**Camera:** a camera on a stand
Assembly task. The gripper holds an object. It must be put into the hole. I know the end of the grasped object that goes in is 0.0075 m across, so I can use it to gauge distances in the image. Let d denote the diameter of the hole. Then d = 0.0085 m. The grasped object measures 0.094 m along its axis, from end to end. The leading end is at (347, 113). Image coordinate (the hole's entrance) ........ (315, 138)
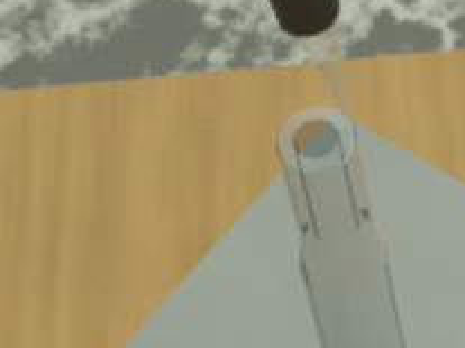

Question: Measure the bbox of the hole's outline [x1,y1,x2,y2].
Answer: [292, 119, 339, 158]

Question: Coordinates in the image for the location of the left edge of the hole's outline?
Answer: (292, 143)

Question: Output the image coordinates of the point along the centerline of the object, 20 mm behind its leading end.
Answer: (322, 46)

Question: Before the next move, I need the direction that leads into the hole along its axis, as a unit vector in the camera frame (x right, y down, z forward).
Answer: [0.07, 0.57, 0.82]

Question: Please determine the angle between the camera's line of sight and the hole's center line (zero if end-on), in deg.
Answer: 36

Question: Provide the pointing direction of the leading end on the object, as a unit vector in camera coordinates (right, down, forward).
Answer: [0.17, 0.55, 0.81]

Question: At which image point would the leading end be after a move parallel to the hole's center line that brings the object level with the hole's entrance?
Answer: (351, 131)

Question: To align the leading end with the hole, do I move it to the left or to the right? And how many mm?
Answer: 6.5 mm left

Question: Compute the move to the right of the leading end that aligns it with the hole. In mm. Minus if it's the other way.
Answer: -6.5

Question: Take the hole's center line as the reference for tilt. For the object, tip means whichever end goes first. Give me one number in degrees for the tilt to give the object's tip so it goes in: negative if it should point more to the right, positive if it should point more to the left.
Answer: +6°

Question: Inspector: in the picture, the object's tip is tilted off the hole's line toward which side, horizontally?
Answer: Right
